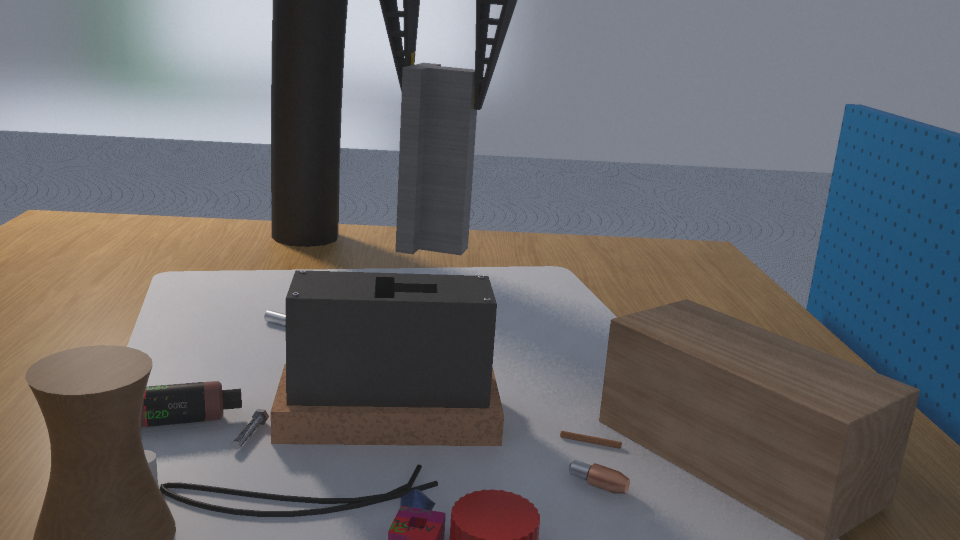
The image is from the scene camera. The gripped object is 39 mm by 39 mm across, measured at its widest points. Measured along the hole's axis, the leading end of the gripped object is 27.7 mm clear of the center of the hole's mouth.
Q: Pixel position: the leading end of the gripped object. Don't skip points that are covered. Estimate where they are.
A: (434, 247)

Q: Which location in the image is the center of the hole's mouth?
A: (406, 287)

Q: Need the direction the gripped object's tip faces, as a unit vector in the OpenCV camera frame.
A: [-0.07, 0.95, 0.32]

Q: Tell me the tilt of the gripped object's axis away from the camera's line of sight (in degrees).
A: 73°

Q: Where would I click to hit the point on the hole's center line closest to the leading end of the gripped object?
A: (407, 246)

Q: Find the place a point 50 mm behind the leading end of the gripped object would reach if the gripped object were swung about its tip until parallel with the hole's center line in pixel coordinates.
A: (438, 170)

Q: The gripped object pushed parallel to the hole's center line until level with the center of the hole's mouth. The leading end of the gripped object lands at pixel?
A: (432, 288)

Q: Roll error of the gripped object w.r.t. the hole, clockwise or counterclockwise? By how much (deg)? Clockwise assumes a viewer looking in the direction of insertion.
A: Clockwise, 19°
